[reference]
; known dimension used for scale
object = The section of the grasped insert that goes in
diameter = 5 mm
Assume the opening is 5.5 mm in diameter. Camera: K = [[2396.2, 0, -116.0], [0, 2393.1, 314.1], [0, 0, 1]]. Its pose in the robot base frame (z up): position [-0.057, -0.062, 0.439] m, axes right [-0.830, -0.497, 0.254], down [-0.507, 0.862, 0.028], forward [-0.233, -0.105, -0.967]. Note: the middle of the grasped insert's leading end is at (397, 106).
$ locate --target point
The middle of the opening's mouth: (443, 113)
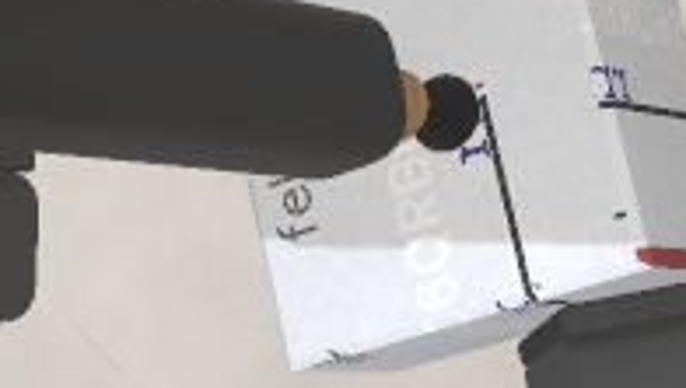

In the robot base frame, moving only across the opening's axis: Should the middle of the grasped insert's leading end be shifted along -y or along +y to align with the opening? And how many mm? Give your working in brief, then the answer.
Move down in the image ≈ 0.0 mm, along [-0.40, 0.91, -0.12]
Move farther from the camera ≈ 0.0 mm, along [0.54, 0.13, -0.83]
y: 0.0 × 0.91 + 0.0 × 0.13 = 0.0 mm
Final answer: 0.0 mm

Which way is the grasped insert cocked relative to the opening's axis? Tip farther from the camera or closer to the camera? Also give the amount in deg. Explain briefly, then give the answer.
If it were straight, the grasped insert would be seen about 31° from end-on
It's seen about 31° from end-on
Its back end leans 31 - 31 = 0°
Final answer: 0 degrees

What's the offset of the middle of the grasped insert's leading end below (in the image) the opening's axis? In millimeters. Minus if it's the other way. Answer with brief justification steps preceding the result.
Tip at (397, 106), opening at (443, 113)
Gap along the axis ≈ 6.4 mm
Pushed straight in, it lands at (443, 113)
Its miss has a component of 0.0 px down in the image
Scale that way ≈ 14.28 px/mm
Offset = 0.0 / 14.28 = 0.0 mm
Final answer: 0.0

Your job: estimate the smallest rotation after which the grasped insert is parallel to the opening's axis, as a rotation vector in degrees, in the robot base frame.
[0, 0, 0]

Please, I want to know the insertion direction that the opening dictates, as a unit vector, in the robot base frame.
[-0.74, -0.40, -0.55]

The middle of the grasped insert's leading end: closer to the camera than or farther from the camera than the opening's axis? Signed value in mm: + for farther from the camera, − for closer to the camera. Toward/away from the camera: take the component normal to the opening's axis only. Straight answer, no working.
0.0
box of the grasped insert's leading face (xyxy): [365, 69, 429, 142]
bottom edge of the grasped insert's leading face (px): (390, 142)
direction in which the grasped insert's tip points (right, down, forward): [0.67, 0.01, 0.74]
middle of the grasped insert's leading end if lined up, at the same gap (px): (397, 106)
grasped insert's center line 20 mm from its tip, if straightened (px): (232, 81)
